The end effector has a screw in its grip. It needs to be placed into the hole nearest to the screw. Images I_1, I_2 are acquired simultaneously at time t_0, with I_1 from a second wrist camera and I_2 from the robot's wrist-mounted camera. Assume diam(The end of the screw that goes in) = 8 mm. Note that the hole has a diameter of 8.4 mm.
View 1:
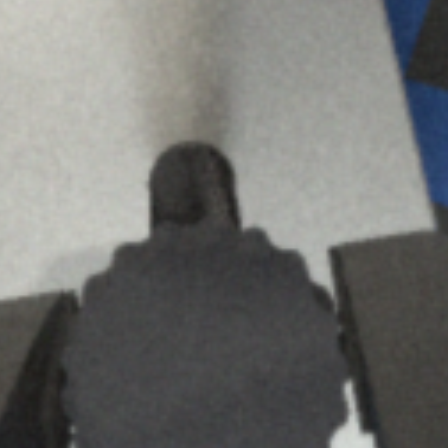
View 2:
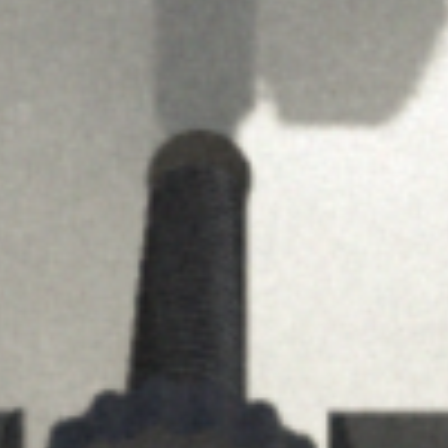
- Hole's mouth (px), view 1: x=192, y=184
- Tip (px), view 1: x=192, y=183
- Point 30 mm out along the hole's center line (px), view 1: x=198, y=278
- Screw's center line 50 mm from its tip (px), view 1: x=204, y=368
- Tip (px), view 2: x=197, y=207
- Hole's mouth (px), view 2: x=199, y=180
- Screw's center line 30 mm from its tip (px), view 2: x=186, y=388
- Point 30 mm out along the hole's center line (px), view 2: x=189, y=353
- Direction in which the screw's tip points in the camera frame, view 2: [0.03, -0.29, 0.96]
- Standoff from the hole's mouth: 3.2 mm
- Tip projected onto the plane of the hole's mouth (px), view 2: x=198, y=191
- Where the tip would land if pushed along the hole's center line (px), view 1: x=191, y=175
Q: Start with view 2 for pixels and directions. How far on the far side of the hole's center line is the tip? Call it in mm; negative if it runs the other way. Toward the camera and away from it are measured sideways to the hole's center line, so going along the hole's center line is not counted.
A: 0.9
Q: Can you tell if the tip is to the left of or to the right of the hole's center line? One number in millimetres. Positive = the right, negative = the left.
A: 0.0
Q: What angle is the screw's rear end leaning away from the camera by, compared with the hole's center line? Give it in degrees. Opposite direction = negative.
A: 0
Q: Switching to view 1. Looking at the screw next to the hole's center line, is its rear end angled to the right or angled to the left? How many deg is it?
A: 0°
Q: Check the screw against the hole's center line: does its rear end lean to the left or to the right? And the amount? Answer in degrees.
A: 0°
